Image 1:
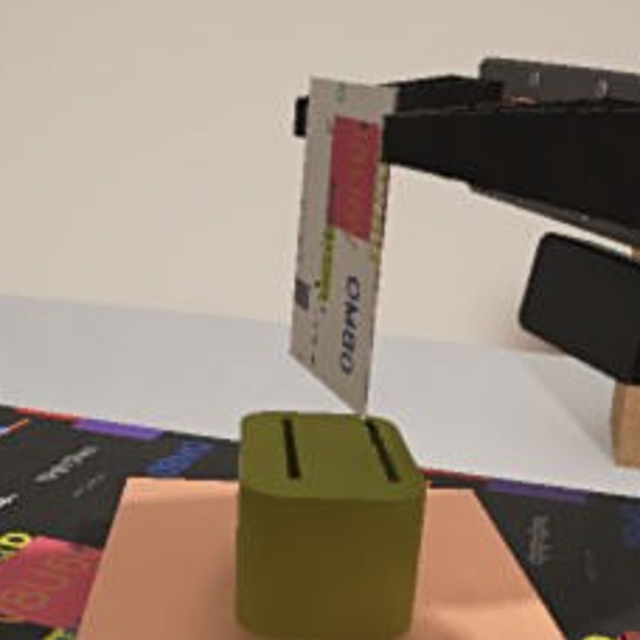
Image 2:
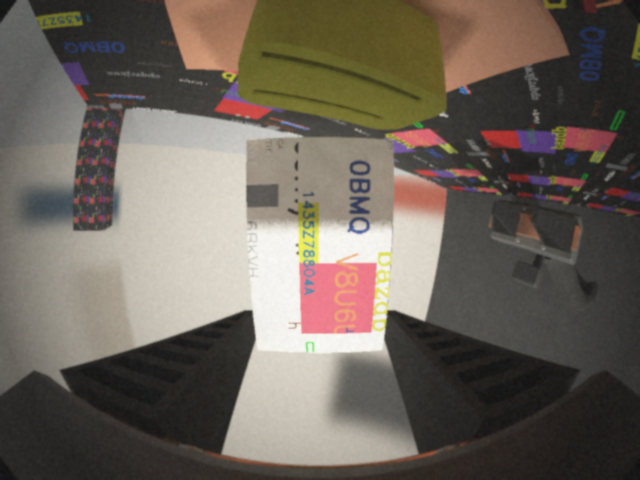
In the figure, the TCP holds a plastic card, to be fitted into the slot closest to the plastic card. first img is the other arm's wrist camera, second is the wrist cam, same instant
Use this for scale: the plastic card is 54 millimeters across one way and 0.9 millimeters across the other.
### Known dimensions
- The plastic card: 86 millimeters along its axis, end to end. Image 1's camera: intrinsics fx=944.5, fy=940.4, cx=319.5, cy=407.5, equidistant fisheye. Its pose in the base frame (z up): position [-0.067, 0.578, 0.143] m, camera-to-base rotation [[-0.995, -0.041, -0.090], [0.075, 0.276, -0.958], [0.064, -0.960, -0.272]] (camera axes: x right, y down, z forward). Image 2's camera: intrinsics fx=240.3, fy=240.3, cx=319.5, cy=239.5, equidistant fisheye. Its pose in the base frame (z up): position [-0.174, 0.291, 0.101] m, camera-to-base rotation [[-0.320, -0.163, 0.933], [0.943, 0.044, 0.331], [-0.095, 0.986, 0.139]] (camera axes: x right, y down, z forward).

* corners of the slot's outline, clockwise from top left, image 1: (281, 416), (291, 417), (301, 478), (289, 478)
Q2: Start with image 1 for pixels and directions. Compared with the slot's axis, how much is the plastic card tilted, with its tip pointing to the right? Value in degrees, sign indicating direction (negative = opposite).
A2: -0.9
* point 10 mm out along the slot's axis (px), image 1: (292, 411)
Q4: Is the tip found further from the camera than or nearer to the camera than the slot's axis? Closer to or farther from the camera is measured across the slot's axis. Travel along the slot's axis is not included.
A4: further
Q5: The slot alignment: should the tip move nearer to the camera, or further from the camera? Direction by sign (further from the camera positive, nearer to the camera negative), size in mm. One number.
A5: -3.2
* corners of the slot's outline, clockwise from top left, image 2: (255, 90), (383, 117), (379, 119), (254, 93)
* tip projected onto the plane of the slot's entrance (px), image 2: (324, 93)
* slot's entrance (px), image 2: (323, 103)
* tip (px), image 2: (319, 137)
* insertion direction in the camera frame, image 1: [-0.06, 0.96, 0.27]
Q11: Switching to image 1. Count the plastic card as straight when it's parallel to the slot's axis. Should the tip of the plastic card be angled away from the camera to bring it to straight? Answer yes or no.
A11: no
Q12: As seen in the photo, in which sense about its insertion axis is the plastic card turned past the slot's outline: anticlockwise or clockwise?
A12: anticlockwise
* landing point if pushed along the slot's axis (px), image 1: (320, 443)
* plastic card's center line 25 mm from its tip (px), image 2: (319, 205)
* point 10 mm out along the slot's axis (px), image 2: (320, 124)
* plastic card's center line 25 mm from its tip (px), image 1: (331, 300)
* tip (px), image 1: (324, 384)
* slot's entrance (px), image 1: (290, 444)
